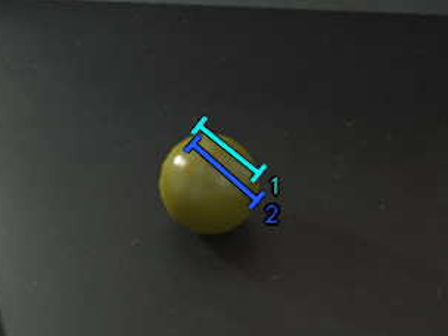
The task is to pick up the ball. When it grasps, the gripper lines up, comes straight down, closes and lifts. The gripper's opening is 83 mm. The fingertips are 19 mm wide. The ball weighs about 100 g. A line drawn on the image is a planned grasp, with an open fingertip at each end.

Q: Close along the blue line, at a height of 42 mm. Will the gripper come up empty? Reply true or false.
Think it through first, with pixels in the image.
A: Open fingertips: (192, 143) and (256, 200)
Way in: clear.
The fingers overlap it by 27 mm from their tips.
Width at the pads: 66 mm
Once gripped, the pads press on it about 10° from head-on.
Weight: about 100 g
Center of mass: (208, 183), 11 mm horizontally from the middle of where it's gripped
The pads can hold that.
Answer: false
